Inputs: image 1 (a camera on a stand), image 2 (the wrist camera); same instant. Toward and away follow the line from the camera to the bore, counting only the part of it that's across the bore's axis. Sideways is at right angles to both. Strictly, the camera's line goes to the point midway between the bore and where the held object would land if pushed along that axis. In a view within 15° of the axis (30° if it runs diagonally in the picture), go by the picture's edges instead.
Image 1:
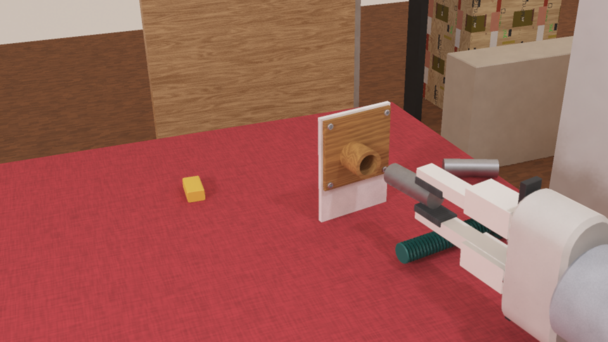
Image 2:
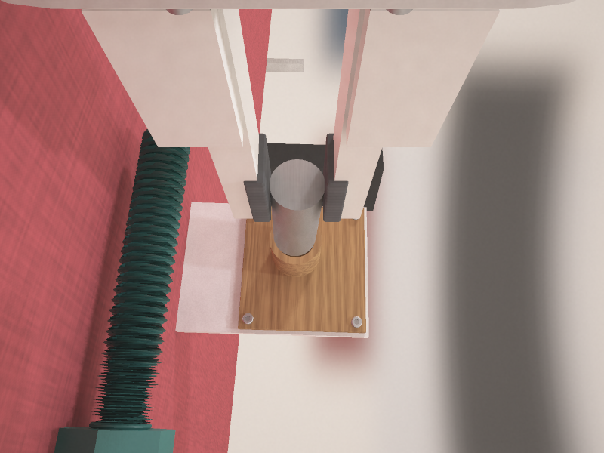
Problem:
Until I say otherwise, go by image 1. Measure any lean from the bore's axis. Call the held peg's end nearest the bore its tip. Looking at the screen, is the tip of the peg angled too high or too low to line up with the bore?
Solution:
Too low
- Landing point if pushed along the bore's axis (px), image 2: (295, 252)
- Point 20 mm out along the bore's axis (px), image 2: (295, 226)
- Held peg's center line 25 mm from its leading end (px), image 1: (410, 183)
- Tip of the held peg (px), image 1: (392, 173)
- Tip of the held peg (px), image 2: (294, 235)
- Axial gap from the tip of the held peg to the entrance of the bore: 27 mm
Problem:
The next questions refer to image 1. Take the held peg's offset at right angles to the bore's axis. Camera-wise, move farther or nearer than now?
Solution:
Nearer
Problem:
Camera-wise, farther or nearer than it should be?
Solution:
Farther
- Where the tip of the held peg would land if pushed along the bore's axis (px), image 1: (375, 163)
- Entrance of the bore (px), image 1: (368, 165)
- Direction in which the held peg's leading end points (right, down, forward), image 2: [-0.03, 0.33, 0.94]
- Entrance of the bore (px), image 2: (295, 239)
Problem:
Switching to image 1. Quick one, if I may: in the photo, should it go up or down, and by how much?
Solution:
Down, 5 mm
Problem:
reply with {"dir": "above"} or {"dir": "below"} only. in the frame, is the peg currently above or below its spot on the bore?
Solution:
{"dir": "above"}
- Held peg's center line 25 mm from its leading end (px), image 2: (295, 217)
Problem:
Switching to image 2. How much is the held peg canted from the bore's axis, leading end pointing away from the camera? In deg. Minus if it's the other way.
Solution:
1
